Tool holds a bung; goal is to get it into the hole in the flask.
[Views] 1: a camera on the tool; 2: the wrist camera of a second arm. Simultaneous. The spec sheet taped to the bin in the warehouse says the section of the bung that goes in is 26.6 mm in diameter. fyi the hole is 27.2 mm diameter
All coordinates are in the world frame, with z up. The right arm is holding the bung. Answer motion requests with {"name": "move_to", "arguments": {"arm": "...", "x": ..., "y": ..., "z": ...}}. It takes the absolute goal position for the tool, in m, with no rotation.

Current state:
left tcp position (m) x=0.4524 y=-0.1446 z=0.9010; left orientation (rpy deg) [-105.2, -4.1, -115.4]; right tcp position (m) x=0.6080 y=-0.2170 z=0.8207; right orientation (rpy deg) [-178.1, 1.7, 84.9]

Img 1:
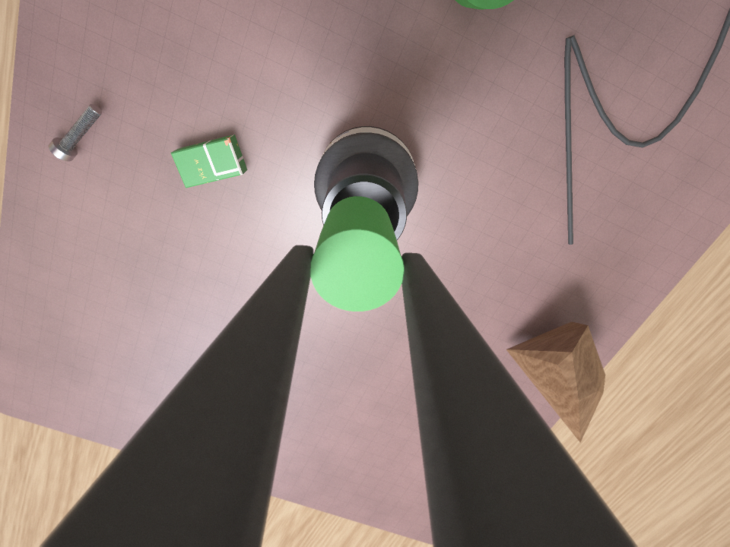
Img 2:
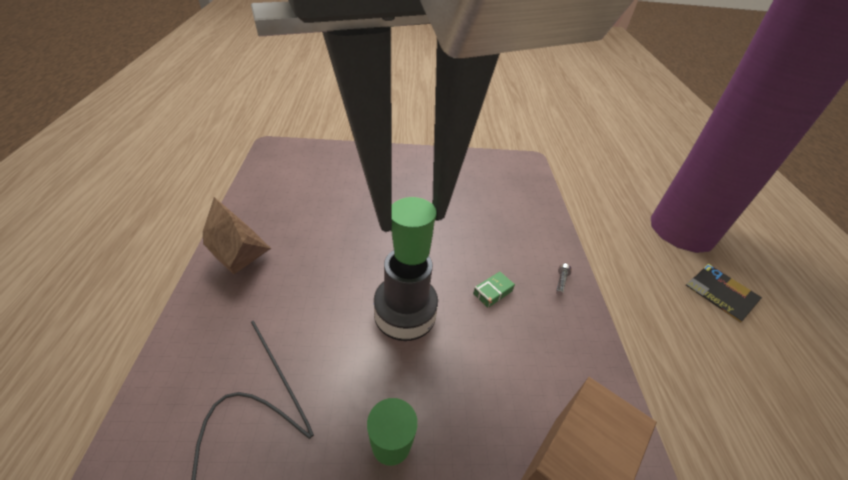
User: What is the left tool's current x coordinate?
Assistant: 0.4524
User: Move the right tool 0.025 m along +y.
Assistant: {"name": "move_to", "arguments": {"arm": "right", "x": 0.6080, "y": -0.1920, "z": 0.8207}}
